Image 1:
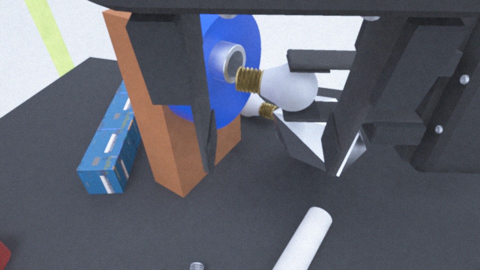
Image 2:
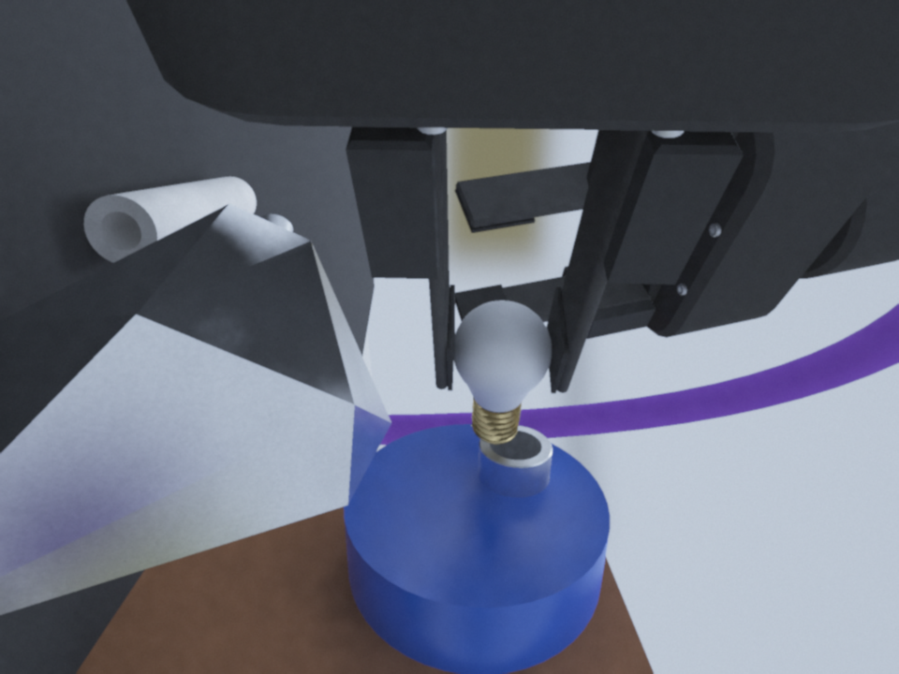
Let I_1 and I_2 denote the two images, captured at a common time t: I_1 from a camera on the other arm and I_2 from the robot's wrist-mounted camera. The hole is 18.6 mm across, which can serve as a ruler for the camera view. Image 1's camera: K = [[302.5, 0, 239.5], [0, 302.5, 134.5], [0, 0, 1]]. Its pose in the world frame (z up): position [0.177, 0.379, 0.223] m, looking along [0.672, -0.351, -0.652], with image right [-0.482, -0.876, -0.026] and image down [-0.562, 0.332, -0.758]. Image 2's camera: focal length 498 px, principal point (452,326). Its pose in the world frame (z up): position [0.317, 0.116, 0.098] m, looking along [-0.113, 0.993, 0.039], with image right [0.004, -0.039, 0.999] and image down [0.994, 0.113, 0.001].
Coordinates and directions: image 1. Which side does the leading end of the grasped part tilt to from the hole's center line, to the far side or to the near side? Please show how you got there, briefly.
If it were straight, the grasped part would be seen about 60° from end-on
It's seen about 75° from end-on
Its tail end leans 75 - 60 = 15° to the far side, so its leading end points to the near side
Final answer: Near side

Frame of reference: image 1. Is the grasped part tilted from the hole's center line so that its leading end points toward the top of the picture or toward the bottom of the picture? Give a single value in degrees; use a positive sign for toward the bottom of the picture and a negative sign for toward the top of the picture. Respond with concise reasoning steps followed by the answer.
Leading end at (238,78)
50 mm back along its center line: (315,90)
If it were straight, that would be at (308,101)
The difference has a component of 12.5 px toward the top of the picture
At about 1.68 px/mm, that's 12.5 / 1.68 = 7.4 mm
Its tail end leans asin(7.4 / 50) = 9° that way, so its leading end points toward the bottom of the picture
Final answer: +9
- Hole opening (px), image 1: (235,64)
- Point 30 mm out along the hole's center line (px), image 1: (275,76)
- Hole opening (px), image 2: (515,444)
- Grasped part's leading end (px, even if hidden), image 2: (494,426)
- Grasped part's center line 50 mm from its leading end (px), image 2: (505,314)
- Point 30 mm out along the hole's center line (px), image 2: (520,367)
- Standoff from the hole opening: 4.8 mm
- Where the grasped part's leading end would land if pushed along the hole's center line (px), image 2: (494,438)
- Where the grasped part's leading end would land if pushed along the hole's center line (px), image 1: (232,76)

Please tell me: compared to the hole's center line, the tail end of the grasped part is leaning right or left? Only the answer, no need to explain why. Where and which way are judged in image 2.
Right

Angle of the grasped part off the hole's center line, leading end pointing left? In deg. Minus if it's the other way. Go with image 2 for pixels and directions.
+2

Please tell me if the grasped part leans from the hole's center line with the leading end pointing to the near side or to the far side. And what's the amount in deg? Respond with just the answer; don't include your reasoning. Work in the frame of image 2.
Far side, 17°
